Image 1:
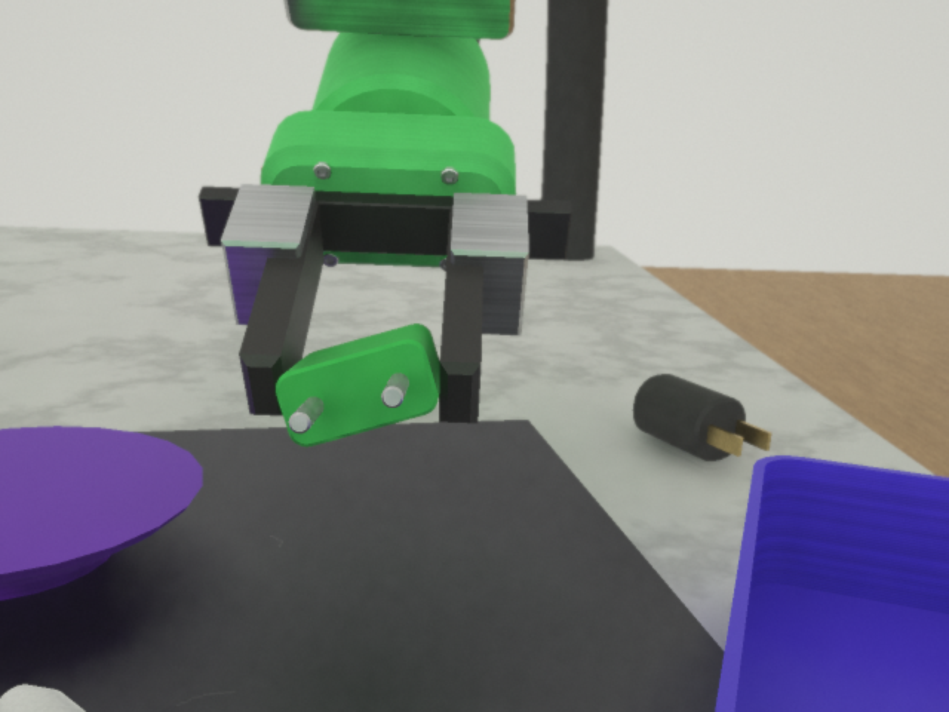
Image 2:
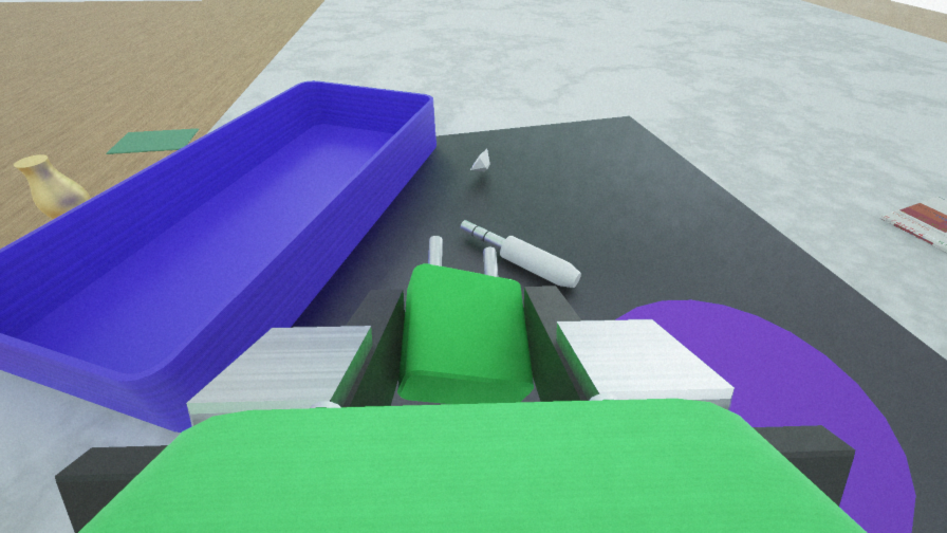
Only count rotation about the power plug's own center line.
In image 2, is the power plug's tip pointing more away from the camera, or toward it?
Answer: away

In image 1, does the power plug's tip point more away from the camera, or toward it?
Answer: toward

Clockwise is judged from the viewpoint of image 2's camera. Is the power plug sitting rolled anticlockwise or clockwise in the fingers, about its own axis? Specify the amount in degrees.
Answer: 17.9° clockwise

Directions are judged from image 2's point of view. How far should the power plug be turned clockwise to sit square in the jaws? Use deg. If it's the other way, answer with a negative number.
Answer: -17.9
